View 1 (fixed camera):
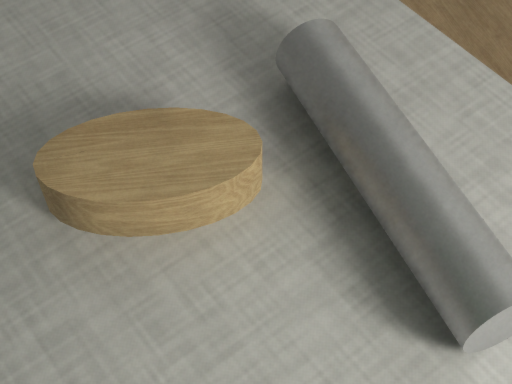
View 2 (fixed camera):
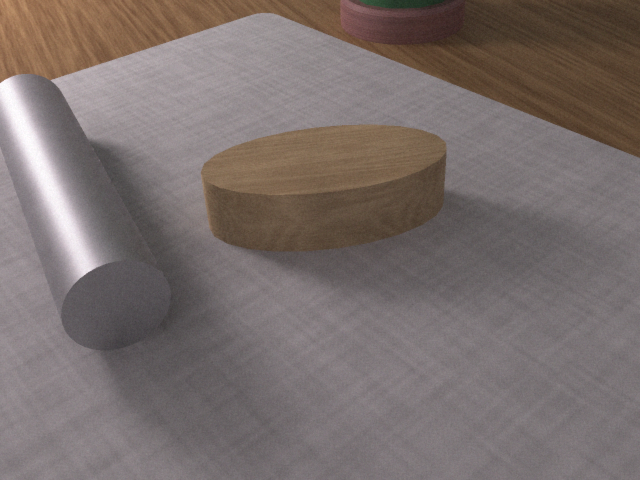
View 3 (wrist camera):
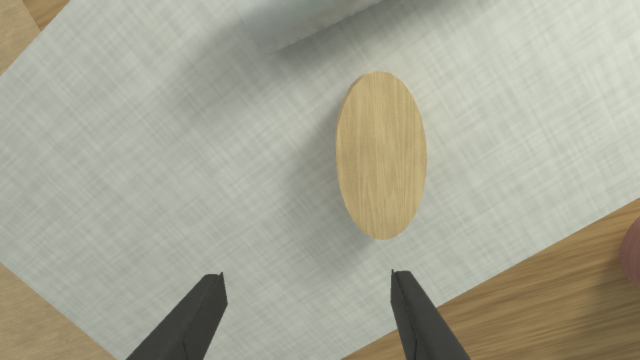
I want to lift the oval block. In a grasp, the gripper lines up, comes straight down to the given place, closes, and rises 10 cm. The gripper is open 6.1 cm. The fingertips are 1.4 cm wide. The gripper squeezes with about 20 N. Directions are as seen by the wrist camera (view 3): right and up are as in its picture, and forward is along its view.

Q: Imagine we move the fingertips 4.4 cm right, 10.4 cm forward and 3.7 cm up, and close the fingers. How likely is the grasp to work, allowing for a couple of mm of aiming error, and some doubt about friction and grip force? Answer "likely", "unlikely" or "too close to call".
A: too close to call

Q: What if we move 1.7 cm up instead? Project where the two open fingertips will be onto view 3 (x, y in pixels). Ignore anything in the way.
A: (224, 243) and (389, 239)

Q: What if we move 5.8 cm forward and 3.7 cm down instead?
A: (257, 318) and (366, 316)
